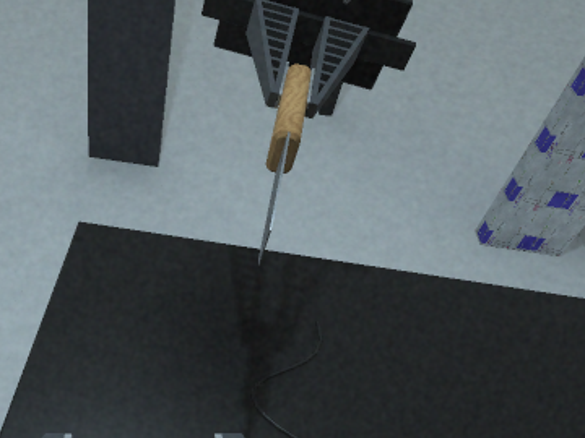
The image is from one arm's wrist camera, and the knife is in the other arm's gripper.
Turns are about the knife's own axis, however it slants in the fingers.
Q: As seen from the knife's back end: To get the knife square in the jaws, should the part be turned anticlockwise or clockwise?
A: Anticlockwise
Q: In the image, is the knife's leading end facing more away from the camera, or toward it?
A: Toward
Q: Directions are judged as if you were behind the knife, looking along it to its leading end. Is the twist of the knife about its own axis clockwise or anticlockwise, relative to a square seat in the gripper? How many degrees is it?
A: Clockwise, 4°
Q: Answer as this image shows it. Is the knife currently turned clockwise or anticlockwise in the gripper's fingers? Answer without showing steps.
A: Anticlockwise
